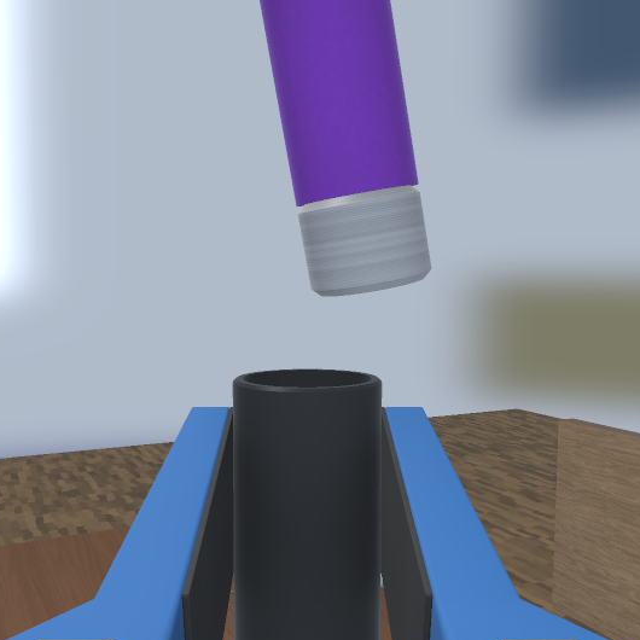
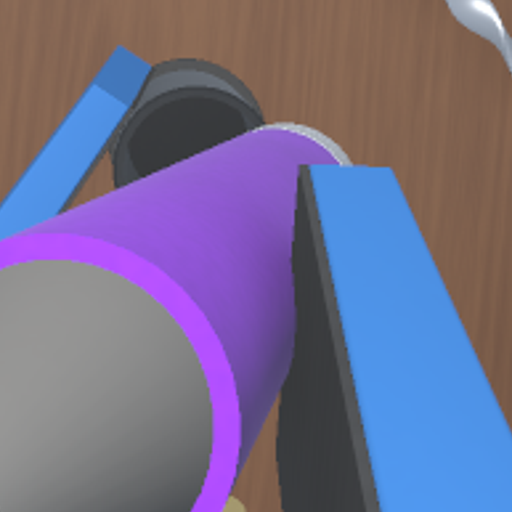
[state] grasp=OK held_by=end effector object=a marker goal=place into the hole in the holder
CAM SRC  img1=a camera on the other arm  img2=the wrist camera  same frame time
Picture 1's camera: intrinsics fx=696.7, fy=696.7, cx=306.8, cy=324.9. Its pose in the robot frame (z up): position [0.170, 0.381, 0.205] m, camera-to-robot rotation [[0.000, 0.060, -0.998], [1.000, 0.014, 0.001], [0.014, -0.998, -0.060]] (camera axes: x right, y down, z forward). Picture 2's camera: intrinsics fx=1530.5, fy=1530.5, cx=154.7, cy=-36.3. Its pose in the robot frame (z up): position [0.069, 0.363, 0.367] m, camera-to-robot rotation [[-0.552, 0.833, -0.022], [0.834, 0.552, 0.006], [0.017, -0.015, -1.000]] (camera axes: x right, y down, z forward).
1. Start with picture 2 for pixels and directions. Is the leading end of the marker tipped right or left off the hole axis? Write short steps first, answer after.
Leading end at (286, 198)
50 mm back along its center line: (217, 264)
If it were straight, that would be at (348, 288)
The difference has a component of 129.9 px left
At about 13.62 px/mm, that's 129.9 / 13.62 = 9.5 mm
Its back end leans asin(9.5 / 50) = 11° that way, so its leading end points right
Final answer: right
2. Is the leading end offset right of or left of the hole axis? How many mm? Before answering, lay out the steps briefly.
Leading end at (286, 198), hole at (196, 170)
Gap along the axis ≈ 11.7 mm
Pushed straight in, it lands at (276, 184)
Its miss has a component of 80.4 px right
Scale that way ≈ 8.82 px/mm
Offset = 80.4 / 8.82 = 9.1 mm
Final answer: right, 9.1 mm
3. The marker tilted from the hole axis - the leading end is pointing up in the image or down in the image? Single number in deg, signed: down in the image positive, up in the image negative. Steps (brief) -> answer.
Leading end at (286, 198)
50 mm back along its center line: (217, 264)
If it were straight, that would be at (348, 288)
The difference has a component of 21.4 px up in the image
At about 13.69 px/mm, that's 21.4 / 13.69 = 1.6 mm
Its back end leans asin(1.6 / 50) = 2° that way, so its leading end points down in the image
Final answer: +2
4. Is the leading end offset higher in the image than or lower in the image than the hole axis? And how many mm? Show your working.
Leading end at (286, 198), hole at (196, 170)
Gap along the axis ≈ 11.7 mm
Pushed straight in, it lands at (276, 184)
Its miss has a component of 15.0 px down in the image
Scale that way ≈ 8.85 px/mm
Offset = 15.0 / 8.85 = 1.7 mm
Final answer: lower, 1.7 mm
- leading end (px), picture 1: (372, 285)
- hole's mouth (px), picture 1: (307, 377)
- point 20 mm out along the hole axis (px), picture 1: (307, 219)
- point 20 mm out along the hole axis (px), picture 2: (202, 192)
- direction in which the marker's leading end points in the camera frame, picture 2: [0.18, 0.05, 0.98]
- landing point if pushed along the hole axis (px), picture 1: (371, 374)
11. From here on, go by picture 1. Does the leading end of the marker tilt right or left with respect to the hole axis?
right
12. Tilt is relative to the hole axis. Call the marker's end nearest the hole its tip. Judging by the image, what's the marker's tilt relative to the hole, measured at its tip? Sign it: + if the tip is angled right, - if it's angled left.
10°
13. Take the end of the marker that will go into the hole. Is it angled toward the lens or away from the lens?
Away from the lens
